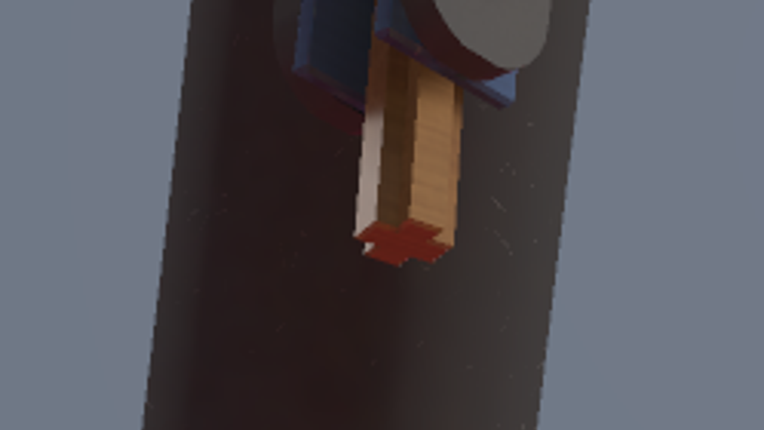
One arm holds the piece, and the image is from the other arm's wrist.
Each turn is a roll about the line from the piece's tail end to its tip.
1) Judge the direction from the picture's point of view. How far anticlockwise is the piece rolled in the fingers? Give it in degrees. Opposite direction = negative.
+15

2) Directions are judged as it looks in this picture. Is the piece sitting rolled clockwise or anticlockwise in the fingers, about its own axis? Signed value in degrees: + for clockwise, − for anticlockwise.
-15
